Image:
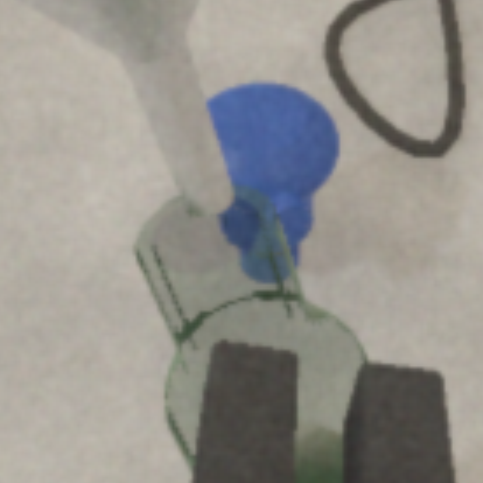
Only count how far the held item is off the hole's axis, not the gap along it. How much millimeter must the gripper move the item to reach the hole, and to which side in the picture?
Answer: 2.1 mm to the left

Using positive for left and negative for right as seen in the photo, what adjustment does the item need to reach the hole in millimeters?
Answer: +2.1 mm

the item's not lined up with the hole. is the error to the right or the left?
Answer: to the right
